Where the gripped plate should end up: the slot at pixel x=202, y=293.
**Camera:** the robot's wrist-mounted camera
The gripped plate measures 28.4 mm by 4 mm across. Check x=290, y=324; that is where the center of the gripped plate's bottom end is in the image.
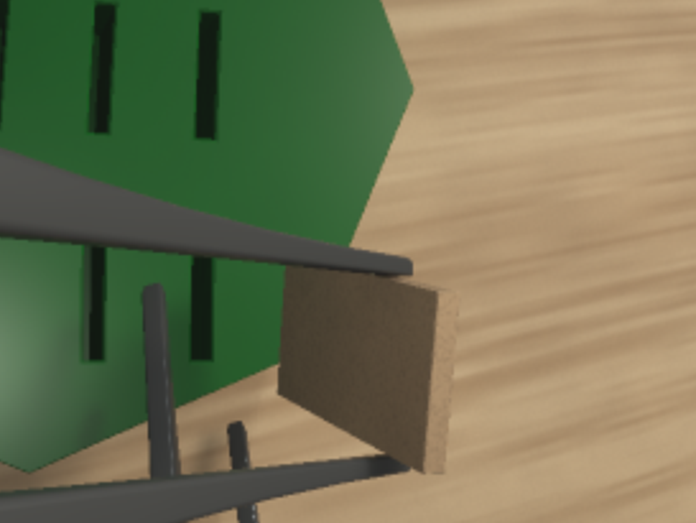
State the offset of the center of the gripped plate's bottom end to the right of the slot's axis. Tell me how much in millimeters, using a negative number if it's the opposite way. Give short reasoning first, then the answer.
Leading end at x=290, y=324, slot at x=202, y=293
Gap along the axis ≈ 18.5 mm
Pushed straight in, it lands at x=264, y=327
Its miss has a component of 62.9 px right
Scale that way ≈ 4.49 px/mm
Offset = 62.9 / 4.49 = 14.0 mm
Answer: 14.0
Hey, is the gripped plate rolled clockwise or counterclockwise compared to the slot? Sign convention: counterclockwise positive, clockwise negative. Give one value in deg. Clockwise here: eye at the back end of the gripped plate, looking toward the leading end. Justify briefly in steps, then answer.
Across its leading end, its midline runs from x=285, y=393 to x=294, y=253
Matched to the slot, that would run from x=285, y=393 to x=294, y=253
So it's rolled about 0°
Answer: 0
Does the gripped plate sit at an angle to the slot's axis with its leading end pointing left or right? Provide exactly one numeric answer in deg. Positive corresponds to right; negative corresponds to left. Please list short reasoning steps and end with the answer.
Leading end at x=290, y=324
50 mm back along its center line: x=407, y=370
If it were straight, that would be at x=383, y=313
The difference has a component of 27.4 px right
At about 5.76 px/mm, that's 27.4 / 5.76 = 4.8 mm
Its back end leans asin(4.8 / 50) = 6° that way, so its leading end points left
Answer: -6
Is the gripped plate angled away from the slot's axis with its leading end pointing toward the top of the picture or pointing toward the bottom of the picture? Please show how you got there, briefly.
Leading end at x=290, y=324
50 mm back along its center line: x=407, y=370
If it were straight, that would be at x=383, y=313
The difference has a component of 56.9 px toward the bottom of the picture
At about 6.25 px/mm, that's 56.9 / 6.25 = 9.1 mm
Its back end leans asin(9.1 / 50) = 10° that way, so its leading end points toward the top of the picture
Answer: up
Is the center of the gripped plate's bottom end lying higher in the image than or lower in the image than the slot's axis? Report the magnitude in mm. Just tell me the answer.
7.1 mm lower
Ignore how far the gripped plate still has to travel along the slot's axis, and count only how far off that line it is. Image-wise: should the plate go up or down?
Up
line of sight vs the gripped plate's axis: 24°
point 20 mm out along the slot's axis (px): x=224, y=286
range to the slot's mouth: 23.9 cm
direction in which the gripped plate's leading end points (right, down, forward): [-0.51, -0.18, 0.84]
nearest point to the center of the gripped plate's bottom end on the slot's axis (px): x=222, y=287
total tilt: 12°
